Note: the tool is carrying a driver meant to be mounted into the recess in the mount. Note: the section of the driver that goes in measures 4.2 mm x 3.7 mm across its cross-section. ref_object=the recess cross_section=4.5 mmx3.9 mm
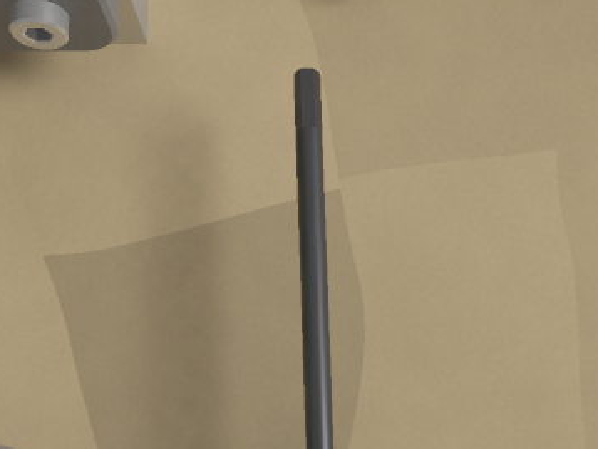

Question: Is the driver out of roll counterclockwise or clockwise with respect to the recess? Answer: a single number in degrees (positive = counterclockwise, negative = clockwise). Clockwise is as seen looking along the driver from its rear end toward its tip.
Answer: 0

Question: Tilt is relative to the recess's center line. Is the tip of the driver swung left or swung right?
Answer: It's swung left.

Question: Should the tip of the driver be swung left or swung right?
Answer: It should be swung right.
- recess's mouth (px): (39, 36)
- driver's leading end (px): (306, 72)
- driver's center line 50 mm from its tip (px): (317, 384)
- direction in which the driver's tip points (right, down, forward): [-0.04, -0.99, 0.13]
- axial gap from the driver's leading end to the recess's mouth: 4.0 mm
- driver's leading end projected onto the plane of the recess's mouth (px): (306, 48)
